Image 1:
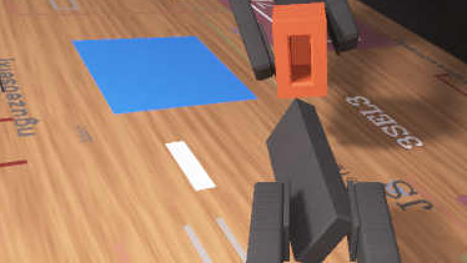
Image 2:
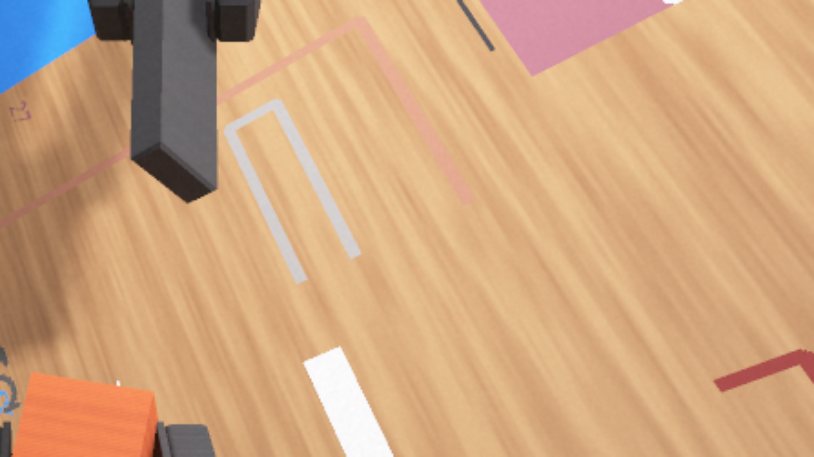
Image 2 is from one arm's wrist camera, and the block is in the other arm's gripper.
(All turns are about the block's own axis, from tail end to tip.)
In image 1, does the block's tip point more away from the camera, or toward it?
away

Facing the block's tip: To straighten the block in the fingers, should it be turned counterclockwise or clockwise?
clockwise

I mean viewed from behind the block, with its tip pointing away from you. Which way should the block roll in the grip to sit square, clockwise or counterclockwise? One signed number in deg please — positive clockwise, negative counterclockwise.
-32

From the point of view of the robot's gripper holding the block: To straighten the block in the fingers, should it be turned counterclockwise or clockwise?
counterclockwise

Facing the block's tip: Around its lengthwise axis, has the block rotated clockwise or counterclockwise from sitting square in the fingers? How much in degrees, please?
32° counterclockwise
